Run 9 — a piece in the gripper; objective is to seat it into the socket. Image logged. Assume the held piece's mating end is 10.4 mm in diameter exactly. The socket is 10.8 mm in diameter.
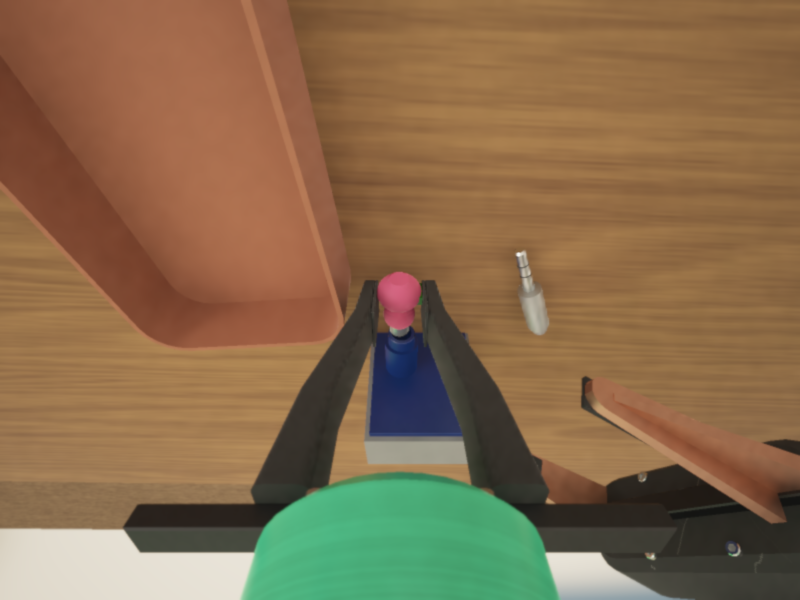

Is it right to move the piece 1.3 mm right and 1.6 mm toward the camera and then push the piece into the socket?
Yes. It's already straight, so go ahead.
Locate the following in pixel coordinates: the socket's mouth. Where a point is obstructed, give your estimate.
[401, 332]
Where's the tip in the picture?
[399, 329]
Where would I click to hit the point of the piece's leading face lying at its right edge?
[408, 329]
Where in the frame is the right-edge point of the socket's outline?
[411, 332]
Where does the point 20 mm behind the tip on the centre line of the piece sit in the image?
[399, 304]
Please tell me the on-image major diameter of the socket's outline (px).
20
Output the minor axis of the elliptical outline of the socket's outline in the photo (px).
15
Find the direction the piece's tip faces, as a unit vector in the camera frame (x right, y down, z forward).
[0.00, 0.70, 0.72]
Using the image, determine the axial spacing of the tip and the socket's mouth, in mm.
1.2
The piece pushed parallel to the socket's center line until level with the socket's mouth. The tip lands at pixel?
[399, 330]
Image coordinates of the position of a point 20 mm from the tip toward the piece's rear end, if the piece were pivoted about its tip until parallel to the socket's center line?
[399, 303]
